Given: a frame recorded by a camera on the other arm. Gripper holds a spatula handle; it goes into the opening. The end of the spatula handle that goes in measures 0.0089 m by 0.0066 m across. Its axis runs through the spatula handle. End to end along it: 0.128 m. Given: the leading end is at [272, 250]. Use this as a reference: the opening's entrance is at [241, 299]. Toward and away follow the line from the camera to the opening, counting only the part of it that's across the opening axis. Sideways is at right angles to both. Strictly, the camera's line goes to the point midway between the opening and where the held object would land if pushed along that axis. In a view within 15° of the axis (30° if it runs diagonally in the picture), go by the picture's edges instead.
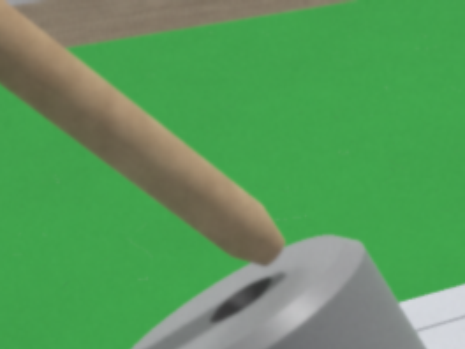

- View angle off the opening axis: 77.4°
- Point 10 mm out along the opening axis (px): [192, 227]
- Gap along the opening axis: 3 mm
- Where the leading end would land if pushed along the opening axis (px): [287, 272]
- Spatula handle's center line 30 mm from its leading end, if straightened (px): [117, 13]
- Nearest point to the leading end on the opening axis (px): [226, 277]

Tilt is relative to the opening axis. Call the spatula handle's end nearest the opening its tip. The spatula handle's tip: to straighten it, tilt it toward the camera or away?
Toward, by 9.7°.

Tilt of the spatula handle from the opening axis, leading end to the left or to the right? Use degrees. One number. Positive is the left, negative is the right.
-18.7

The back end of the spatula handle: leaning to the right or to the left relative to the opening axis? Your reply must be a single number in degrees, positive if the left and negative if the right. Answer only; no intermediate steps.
18.7

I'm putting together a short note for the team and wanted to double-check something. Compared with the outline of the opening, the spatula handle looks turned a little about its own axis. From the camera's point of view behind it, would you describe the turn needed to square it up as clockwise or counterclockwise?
Clockwise
